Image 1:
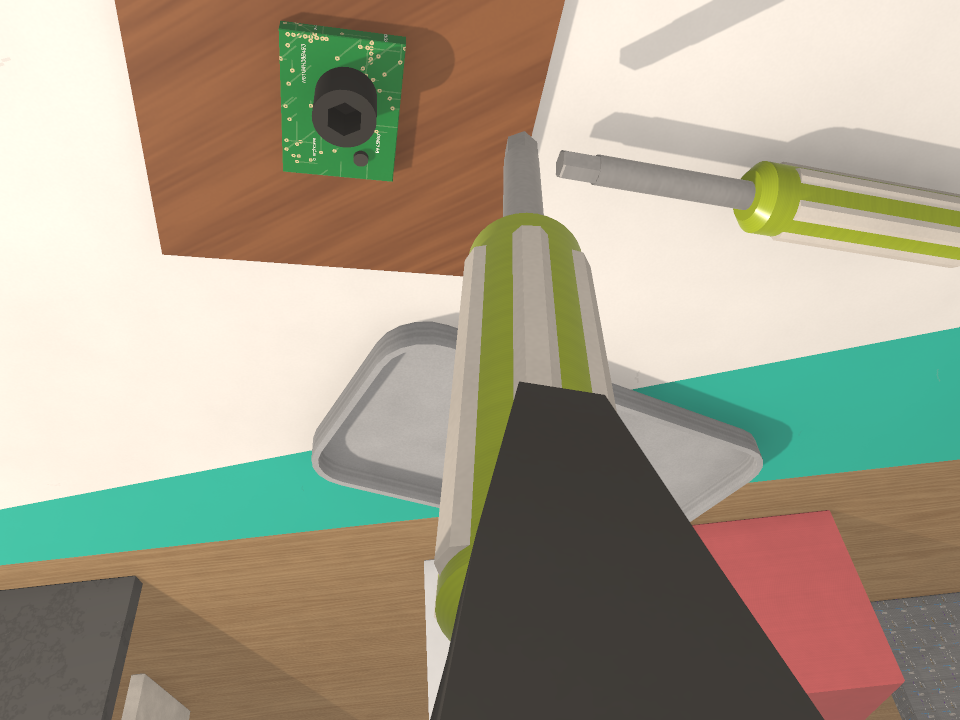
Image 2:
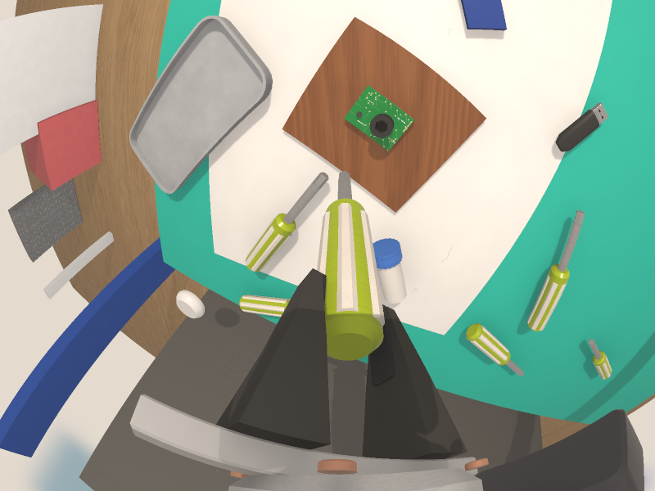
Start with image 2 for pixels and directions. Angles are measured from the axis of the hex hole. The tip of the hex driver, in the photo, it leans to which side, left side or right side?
left
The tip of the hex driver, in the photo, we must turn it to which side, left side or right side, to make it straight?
right
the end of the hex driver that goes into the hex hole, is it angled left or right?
left
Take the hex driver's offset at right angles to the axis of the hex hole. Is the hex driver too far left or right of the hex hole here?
left
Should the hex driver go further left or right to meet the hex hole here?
right
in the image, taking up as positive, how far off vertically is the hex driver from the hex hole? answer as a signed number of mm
-35.1 mm
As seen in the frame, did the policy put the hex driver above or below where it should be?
Below
